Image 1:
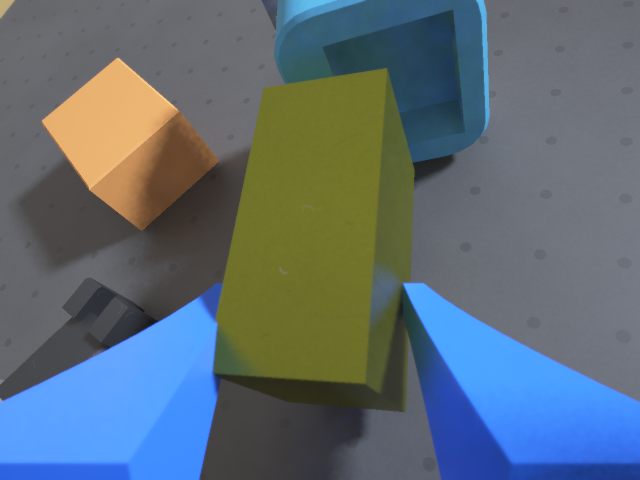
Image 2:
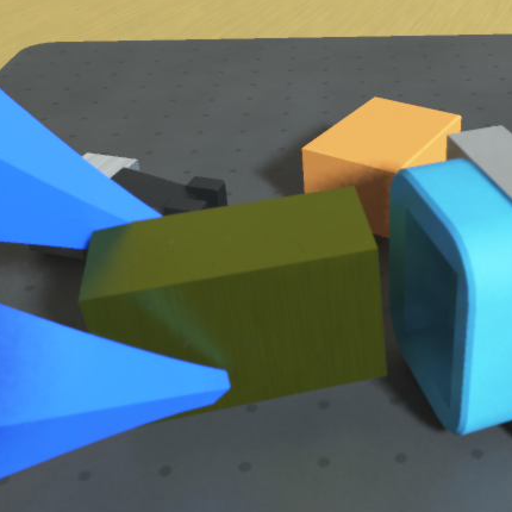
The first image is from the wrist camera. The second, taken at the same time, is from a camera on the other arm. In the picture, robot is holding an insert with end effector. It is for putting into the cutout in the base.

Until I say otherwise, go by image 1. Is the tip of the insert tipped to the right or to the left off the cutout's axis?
right
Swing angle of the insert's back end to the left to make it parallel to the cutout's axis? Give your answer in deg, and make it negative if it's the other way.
-7.2
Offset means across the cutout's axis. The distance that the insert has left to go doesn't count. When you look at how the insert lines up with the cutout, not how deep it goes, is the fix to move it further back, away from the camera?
No
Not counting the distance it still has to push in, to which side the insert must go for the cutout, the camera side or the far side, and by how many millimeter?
To the camera side, 2 mm.
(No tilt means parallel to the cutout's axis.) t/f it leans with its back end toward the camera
false
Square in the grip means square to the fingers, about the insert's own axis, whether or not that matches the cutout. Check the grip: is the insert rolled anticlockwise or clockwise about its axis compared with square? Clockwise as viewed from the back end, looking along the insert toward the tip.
anticlockwise
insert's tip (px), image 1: [346, 133]
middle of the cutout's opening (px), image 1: [400, 93]
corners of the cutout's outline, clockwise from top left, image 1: [322, 46], [453, 9], [465, 132], [363, 154]
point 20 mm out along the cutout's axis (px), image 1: [409, 164]
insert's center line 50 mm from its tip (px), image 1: [321, 362]
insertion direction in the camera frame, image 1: [0.00, -0.87, 0.50]
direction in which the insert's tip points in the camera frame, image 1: [0.11, -0.91, 0.41]
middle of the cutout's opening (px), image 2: [427, 307]
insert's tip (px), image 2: [370, 279]
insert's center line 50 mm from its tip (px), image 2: [134, 322]
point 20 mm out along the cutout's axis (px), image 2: [336, 329]
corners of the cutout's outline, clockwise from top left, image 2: [406, 207], [458, 274], [449, 409], [404, 332]
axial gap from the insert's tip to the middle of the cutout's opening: 8 mm
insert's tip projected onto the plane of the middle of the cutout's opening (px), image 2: [405, 271]
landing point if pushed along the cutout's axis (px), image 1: [345, 106]
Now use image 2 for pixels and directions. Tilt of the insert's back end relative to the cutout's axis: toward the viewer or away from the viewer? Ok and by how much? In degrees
away, 8.2 degrees
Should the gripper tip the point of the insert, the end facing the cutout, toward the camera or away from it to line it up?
Away from it
